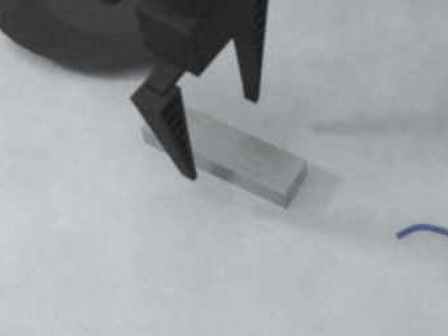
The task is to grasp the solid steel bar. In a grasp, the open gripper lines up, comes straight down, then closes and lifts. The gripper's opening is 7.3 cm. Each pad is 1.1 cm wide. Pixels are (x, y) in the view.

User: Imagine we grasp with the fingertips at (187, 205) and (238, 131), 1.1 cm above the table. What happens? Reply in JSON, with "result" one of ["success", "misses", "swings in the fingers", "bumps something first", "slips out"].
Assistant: {"result": "success"}
